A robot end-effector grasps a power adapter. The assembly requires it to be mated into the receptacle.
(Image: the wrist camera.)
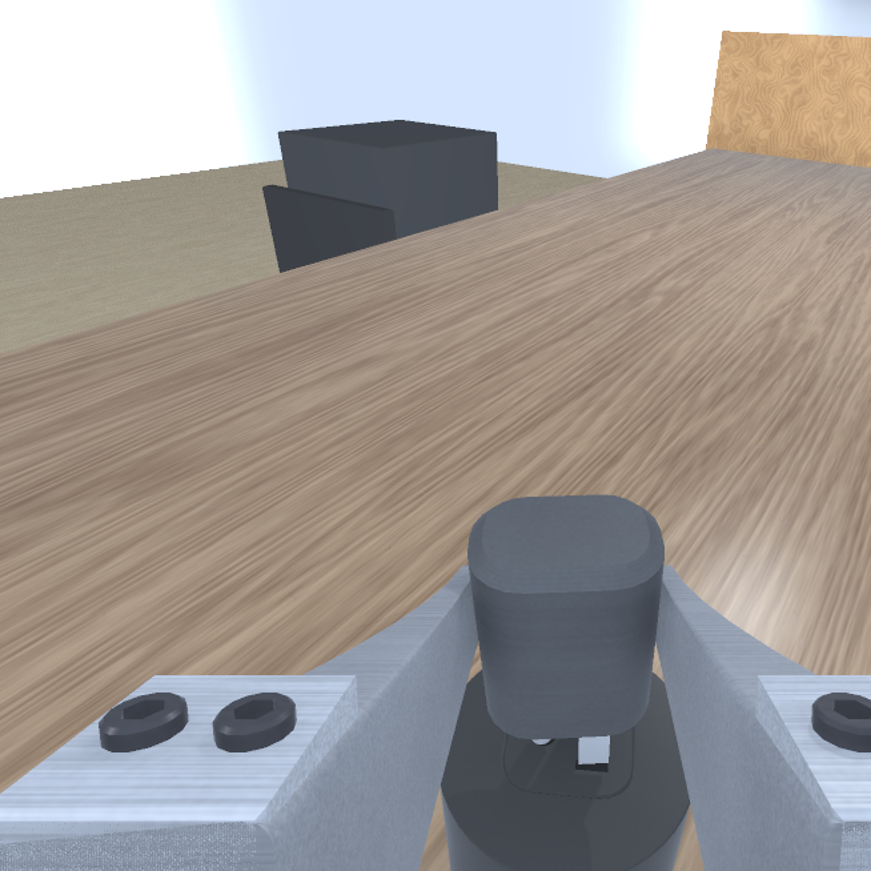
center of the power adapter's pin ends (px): (568, 734)
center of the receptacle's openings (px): (570, 736)
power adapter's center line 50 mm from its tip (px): (566, 572)
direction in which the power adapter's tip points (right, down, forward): [0.00, 0.82, 0.57]
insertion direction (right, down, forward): [-0.05, 0.84, 0.54]
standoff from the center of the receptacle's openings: 1.9 mm
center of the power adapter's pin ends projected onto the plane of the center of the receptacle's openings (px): (567, 739)

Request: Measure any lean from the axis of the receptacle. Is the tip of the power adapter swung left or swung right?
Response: It's swung right.

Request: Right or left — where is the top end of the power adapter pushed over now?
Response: It is pushed over to the left.

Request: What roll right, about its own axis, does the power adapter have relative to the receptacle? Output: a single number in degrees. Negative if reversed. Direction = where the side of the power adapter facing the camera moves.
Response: 7

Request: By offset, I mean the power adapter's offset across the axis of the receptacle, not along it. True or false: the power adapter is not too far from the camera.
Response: True

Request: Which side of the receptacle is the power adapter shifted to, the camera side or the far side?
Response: The camera side, 0.7 mm.

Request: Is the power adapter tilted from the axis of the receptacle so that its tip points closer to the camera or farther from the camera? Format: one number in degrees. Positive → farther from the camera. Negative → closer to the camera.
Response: 2

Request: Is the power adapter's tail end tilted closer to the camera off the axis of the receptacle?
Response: yes
